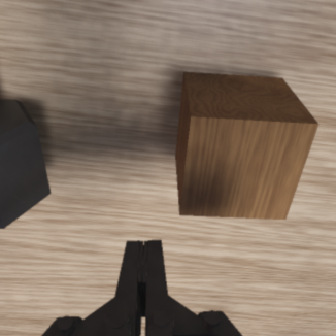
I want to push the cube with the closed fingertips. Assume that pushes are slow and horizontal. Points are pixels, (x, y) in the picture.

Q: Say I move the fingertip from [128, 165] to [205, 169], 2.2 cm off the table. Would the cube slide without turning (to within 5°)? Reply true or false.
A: false

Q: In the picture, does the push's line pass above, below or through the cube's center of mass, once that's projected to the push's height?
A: Below it

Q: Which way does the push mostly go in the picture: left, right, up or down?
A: right
